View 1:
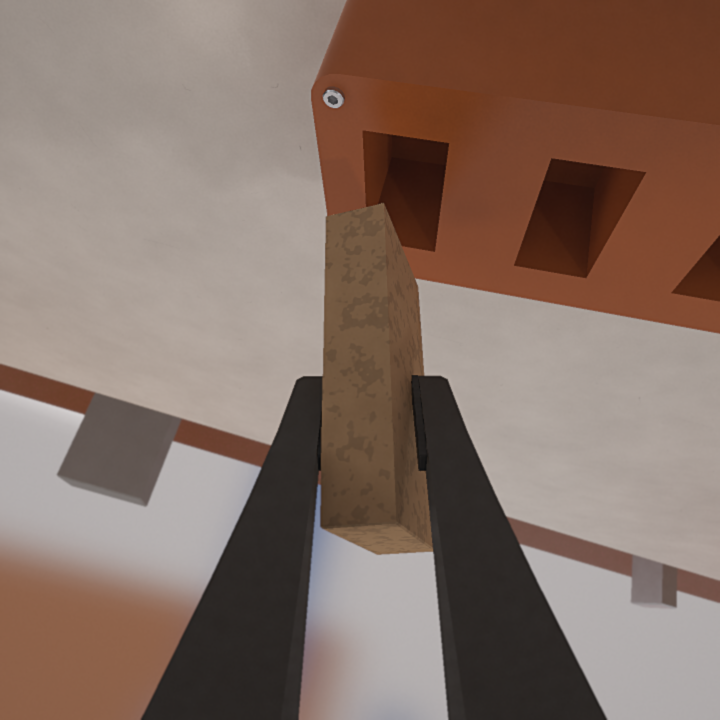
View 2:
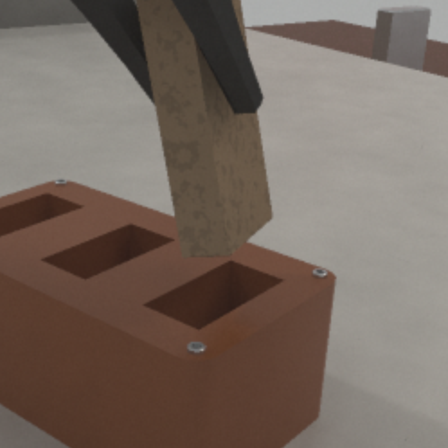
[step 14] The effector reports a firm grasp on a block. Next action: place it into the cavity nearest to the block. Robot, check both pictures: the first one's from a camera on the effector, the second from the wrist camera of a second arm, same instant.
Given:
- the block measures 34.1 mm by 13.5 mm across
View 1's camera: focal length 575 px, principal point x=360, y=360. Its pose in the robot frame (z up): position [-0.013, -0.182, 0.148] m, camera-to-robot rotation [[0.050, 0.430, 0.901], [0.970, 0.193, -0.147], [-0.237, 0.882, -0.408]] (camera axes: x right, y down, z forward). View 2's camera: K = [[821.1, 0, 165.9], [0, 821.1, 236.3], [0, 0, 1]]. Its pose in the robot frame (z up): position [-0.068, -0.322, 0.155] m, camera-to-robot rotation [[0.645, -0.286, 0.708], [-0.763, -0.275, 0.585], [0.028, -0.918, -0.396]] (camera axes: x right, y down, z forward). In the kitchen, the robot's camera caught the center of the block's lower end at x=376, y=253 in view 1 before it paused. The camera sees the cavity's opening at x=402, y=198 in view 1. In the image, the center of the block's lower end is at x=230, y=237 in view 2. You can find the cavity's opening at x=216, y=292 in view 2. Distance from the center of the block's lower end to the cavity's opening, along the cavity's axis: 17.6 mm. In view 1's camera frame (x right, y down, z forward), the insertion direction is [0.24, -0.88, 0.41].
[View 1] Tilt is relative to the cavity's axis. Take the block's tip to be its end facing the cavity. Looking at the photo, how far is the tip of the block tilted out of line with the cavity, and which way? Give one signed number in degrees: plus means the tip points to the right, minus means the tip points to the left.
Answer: -14°
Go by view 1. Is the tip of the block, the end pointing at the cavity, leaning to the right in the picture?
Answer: No
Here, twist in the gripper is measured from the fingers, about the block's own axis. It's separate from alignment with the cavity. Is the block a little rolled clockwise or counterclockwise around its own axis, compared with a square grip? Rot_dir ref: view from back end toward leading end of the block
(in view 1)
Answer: Counterclockwise
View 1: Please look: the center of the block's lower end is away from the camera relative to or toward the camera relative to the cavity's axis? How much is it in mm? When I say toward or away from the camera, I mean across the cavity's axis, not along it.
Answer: Away, 1.4 mm
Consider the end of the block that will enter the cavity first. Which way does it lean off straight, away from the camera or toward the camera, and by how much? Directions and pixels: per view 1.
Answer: Away from the camera, 4°
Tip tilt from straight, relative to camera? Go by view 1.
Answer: 4° away from the camera.
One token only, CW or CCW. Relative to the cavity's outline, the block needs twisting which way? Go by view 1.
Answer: CW
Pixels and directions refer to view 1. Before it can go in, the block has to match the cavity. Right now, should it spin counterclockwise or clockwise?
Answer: clockwise
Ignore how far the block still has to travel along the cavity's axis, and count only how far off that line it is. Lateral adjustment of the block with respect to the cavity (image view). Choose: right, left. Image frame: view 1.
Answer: Right
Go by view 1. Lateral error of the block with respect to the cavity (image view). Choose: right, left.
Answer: Left
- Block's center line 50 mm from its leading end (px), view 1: x=382, y=449
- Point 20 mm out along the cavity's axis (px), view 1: x=385, y=261
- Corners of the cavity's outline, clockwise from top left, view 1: x=362, y=130, x=449, y=143, x=435, y=252, x=367, y=240
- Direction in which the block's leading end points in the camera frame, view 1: [-0.01, -0.89, 0.45]
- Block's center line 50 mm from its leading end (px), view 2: x=200, y=53
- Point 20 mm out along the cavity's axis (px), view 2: x=219, y=227
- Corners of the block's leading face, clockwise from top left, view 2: x=182, y=258, x=229, y=220, x=273, y=218, x=230, y=256
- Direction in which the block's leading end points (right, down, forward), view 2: [0.17, 0.95, 0.25]
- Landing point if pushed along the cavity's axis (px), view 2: x=226, y=294
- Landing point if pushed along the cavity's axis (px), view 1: x=391, y=198
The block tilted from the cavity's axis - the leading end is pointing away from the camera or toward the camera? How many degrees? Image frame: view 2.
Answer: Toward, 8°
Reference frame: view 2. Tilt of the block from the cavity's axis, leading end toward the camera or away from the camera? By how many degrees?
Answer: Toward, 8°
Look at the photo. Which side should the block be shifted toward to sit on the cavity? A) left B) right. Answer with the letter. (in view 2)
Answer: A
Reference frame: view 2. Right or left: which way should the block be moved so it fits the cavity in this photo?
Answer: left
